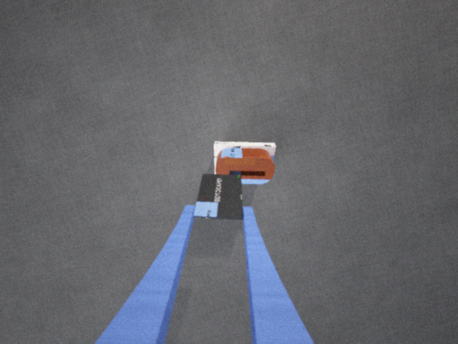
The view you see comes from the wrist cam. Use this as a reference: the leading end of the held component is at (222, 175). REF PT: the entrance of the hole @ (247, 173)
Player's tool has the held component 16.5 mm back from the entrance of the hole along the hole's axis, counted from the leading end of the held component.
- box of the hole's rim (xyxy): [229, 171, 265, 176]
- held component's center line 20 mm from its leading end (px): (219, 199)
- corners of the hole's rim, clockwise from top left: (229, 171), (265, 171), (265, 176), (229, 175)
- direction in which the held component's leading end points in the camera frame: [0.03, -0.63, 0.78]
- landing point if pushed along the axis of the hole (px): (223, 162)
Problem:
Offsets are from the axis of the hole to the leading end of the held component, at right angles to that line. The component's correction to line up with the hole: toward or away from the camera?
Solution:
Away
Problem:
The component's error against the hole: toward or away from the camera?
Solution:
Toward
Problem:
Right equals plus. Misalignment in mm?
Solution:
-17.3 mm
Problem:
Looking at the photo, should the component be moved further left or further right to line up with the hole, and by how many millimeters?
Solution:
Further right, 17.3 mm
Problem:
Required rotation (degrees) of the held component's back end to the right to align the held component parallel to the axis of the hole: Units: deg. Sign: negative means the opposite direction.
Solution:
1
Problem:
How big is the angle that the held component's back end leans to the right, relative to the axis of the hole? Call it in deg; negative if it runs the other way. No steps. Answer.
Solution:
-1
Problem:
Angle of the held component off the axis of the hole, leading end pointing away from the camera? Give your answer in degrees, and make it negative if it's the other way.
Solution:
-6
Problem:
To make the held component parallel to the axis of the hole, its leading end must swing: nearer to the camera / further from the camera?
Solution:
further
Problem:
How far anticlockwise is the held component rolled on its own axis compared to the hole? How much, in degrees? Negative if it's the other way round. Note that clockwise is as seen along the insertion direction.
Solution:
0
